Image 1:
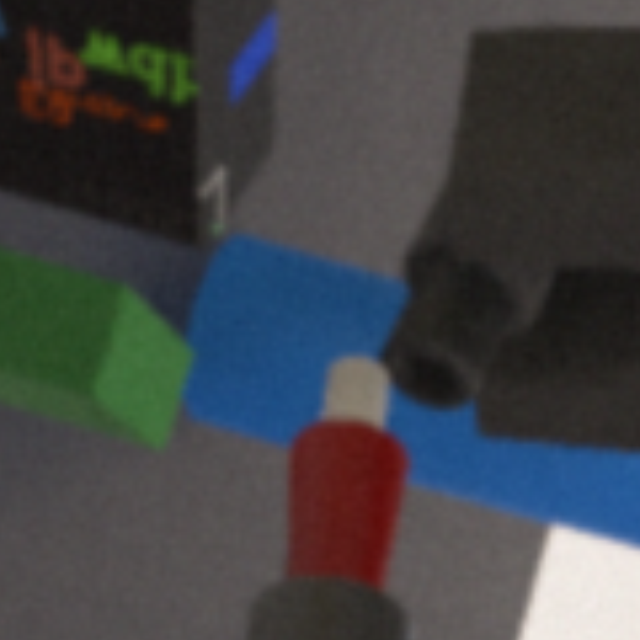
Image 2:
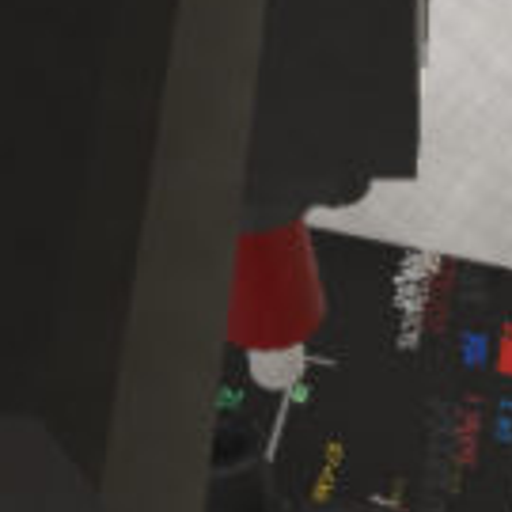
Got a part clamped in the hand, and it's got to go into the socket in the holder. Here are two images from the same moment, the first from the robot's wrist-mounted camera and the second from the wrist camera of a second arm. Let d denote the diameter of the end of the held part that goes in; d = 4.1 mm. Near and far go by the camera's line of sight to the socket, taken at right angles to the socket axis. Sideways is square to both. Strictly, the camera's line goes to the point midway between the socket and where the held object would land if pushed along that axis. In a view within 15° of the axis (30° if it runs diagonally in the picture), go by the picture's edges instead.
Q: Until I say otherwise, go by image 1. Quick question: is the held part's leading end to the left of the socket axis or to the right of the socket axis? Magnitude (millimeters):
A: 4 mm left

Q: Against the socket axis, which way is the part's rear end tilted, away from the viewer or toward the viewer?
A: toward

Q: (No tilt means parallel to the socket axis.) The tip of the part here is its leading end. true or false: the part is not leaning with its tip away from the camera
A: false
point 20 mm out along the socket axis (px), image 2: (182, 218)

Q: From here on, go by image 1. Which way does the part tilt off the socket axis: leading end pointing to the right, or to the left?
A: left
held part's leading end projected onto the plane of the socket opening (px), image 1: (386, 322)
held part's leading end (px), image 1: (358, 376)
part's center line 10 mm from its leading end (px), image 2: (265, 284)
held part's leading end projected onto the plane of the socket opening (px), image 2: (284, 421)
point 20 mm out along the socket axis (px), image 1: (322, 593)
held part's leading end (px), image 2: (277, 368)
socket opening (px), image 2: (217, 441)
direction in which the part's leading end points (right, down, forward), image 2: [-0.04, 0.49, 0.87]
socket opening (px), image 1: (425, 378)

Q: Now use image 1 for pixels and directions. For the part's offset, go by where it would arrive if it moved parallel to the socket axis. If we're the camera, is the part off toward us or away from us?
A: toward us

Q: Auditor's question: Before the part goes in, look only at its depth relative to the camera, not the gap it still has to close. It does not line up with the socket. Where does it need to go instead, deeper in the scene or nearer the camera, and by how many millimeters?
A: Deeper in the scene, 4 mm

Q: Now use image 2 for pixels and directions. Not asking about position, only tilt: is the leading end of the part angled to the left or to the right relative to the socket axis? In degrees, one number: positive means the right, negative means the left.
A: 1

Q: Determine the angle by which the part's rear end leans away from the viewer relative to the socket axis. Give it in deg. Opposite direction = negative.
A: -17
